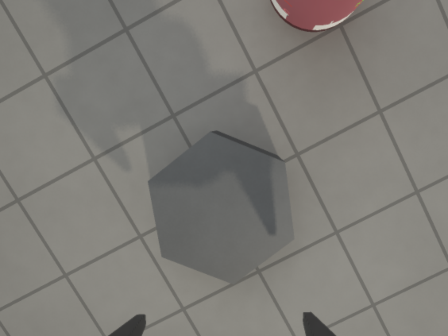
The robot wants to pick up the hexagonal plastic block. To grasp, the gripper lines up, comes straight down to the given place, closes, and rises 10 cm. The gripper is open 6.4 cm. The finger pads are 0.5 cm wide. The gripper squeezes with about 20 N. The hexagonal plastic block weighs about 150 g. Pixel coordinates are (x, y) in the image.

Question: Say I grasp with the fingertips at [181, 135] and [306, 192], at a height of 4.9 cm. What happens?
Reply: The fingers miss it, and close on air.
